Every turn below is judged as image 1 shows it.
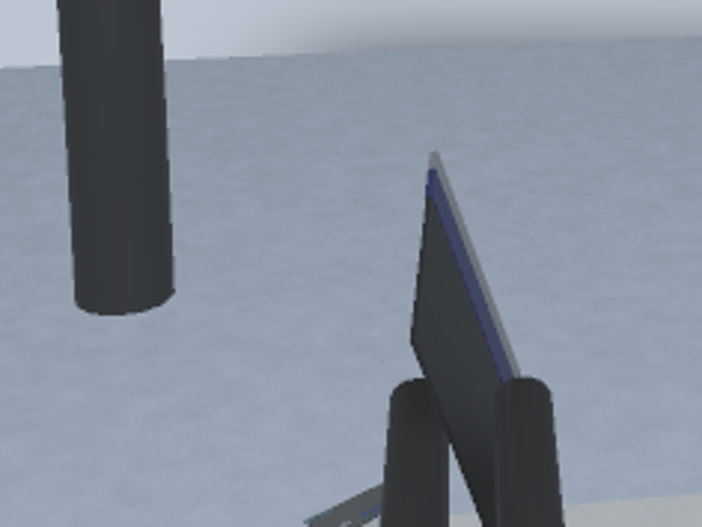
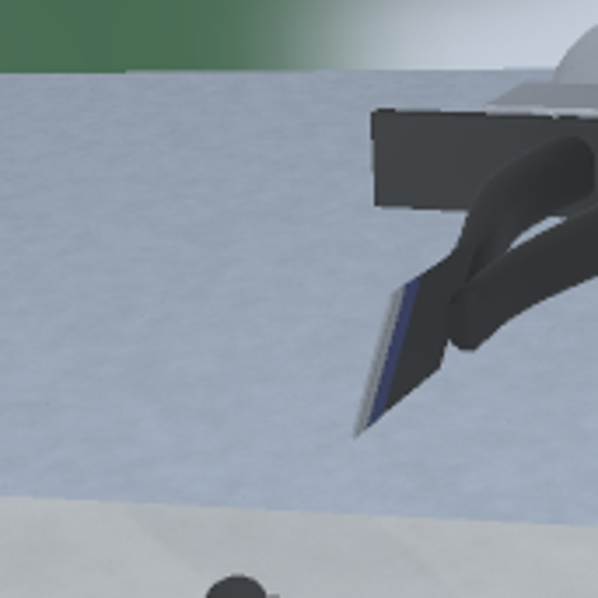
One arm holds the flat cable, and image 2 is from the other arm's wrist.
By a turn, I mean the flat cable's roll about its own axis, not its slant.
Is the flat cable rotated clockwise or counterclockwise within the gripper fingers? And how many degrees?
18 degrees counterclockwise

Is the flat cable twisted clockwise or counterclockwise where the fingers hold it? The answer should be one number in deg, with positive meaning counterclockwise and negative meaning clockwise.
18
